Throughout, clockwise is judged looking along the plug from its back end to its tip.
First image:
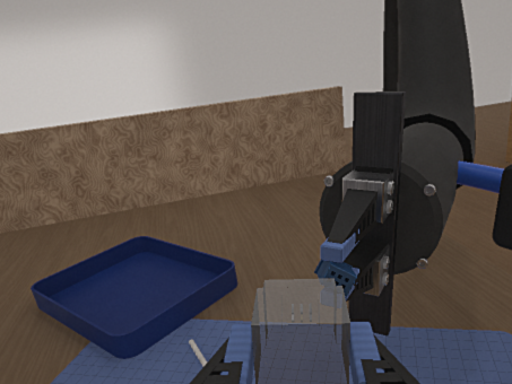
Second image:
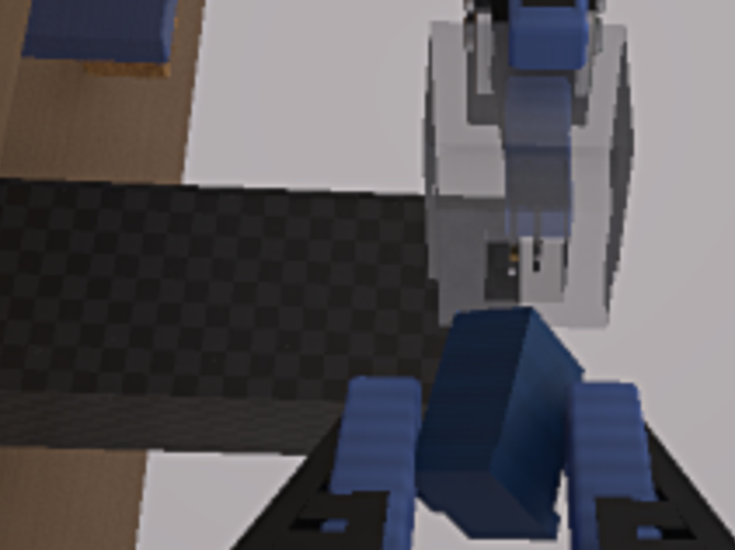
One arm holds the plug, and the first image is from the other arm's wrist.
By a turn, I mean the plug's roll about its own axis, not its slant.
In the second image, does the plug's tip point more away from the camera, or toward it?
Away

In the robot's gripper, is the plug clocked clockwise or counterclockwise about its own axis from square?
Counterclockwise

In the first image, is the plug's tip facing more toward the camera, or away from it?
Toward
